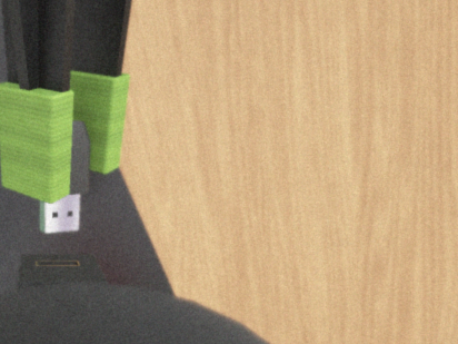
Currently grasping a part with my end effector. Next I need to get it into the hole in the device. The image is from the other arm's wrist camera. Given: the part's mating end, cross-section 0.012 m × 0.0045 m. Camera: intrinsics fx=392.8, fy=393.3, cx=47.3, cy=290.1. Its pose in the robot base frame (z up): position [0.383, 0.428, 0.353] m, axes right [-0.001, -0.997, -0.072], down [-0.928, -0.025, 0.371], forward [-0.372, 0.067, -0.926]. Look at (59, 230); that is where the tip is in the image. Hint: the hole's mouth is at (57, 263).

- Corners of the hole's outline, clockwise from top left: (37, 261), (76, 261), (78, 265), (36, 265)
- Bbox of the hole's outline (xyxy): [36, 261, 78, 265]
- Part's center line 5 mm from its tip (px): (59, 215)
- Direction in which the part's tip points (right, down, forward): [-0.01, 0.93, 0.37]
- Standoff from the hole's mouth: 8 mm
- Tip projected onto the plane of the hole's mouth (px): (59, 254)
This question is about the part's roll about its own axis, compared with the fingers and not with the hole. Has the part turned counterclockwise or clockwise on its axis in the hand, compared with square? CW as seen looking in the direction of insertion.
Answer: Clockwise
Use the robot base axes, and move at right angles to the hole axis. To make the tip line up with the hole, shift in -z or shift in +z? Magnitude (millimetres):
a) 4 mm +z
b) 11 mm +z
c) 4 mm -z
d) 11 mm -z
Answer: b
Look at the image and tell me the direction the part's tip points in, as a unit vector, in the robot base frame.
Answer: [-1.00, 0.01, 0.00]
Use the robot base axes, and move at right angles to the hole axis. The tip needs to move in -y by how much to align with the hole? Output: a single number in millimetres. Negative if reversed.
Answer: 0
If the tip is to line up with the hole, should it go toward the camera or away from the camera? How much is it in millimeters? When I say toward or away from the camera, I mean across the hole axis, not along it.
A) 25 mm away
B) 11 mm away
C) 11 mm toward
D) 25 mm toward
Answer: C
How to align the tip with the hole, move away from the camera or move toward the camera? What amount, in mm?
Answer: Toward, 11 mm
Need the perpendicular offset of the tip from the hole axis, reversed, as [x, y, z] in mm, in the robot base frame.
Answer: [0.3, 0.0, 11.0]
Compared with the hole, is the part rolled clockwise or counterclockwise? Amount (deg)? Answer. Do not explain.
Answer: Counterclockwise, 22.4°
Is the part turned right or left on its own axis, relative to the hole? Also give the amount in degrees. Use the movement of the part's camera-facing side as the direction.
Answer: Right, 22.4°
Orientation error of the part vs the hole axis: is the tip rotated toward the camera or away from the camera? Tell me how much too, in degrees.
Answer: Away, 1.4°
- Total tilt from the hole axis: 1.5°
